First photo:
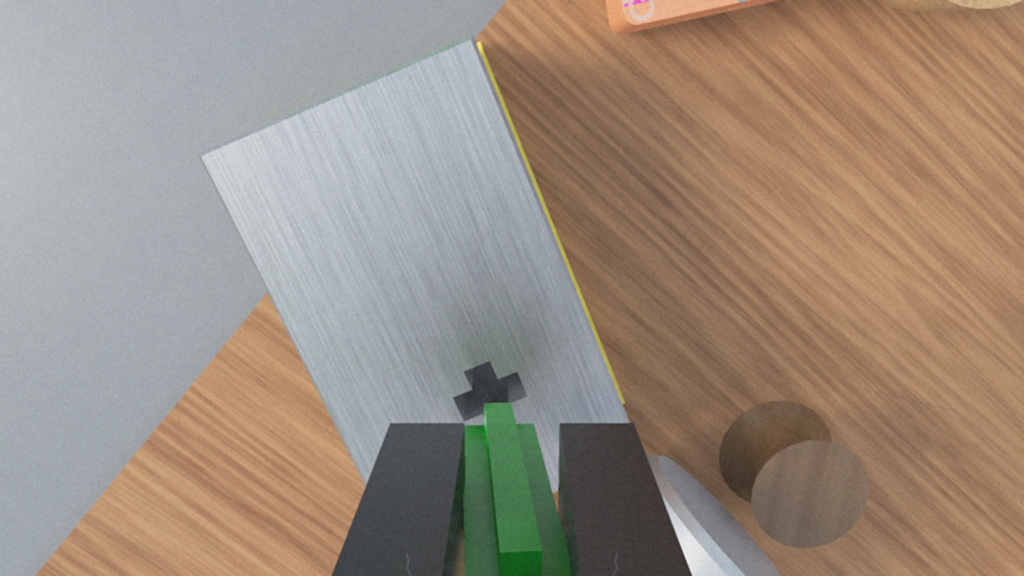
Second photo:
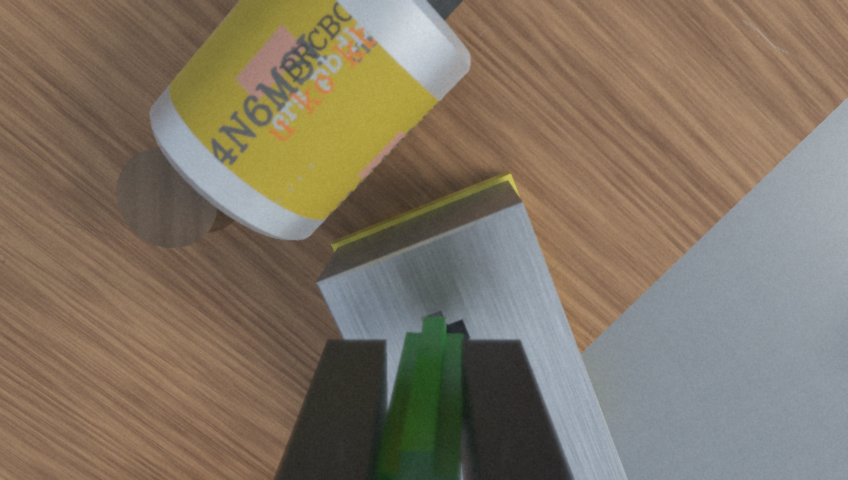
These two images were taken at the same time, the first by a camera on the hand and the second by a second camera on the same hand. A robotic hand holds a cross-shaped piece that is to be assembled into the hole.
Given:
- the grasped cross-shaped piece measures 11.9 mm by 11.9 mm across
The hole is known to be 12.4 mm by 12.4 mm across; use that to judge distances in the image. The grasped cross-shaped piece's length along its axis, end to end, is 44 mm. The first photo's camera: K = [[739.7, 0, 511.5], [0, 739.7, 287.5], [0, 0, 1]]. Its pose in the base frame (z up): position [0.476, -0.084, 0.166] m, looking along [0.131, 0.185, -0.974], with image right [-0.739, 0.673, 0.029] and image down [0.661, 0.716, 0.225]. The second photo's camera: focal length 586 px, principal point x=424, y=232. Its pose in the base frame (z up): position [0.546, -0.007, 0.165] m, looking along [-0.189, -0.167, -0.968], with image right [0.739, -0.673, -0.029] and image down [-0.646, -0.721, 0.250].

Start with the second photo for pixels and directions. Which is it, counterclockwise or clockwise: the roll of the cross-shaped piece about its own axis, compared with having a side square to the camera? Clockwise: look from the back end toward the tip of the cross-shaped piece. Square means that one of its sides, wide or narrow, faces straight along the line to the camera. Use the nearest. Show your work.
Across its tip, its midline runs from x=406, y=341 to x=463, y=343
Square to the camera, that would run from x=406, y=339 to x=463, y=346
So it's rolled about 6° counterclockwise
Final answer: counterclockwise

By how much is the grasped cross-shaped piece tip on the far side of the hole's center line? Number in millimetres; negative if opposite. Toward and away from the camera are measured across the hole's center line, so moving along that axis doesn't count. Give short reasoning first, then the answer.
The second photo: tip at x=434, y=342, hole at x=440, y=338
The first photo: tip at x=498, y=437, hole at x=490, y=396
Let g be the gap along the axis, d the offset away from the second photo's camera, and s the offset to the right in the second photo
s ≈ -1.3 mm
In the second photo it looks 1.0 mm out along the axis: 0.42 g + 0.91 d + 0.01 s = 1.0
In the first photo it looks 6.6 mm out along the axis: 0.36 g - 0.93 d = 6.6
Solving: g = 9.7 mm, d = -3.4 mm
Final answer: -3.4

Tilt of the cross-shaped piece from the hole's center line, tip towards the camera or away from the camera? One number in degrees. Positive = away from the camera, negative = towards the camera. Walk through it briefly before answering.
Tip at x=434, y=342
30 mm back along its center line: x=424, y=427
If it were straight, that would be at x=432, y=424
The difference has a component of 3.4 px away from the camera
At about 5.56 px/mm, that's 3.4 / 5.56 = 0.6 mm
Its back end leans asin(0.6 / 30) = 1° that way, so its tip points towards the camera
Final answer: -1

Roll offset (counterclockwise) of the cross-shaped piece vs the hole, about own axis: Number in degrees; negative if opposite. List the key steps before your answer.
Across its tip, its midline runs from x=406, y=341 to x=463, y=343
Matched to the hole, that would run from x=408, y=351 to x=461, y=333
So it's rolled about 22° clockwise
Final answer: -22

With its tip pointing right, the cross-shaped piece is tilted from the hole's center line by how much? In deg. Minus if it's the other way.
3

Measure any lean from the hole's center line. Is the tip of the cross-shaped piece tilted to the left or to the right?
The tip is tilted to the right.
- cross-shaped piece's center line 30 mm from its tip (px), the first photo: x=511, y=532
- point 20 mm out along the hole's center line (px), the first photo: x=490, y=445
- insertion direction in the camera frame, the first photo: [-0.03, -0.23, 0.97]
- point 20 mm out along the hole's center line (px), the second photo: x=440, y=382
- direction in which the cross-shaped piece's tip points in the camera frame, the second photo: [0.07, -0.27, 0.96]
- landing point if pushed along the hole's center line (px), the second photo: x=435, y=324
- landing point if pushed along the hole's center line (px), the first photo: x=497, y=414

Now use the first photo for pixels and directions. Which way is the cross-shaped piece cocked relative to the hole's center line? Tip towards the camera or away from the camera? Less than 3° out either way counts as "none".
none

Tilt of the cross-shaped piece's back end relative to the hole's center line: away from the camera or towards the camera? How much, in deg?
towards, 1°
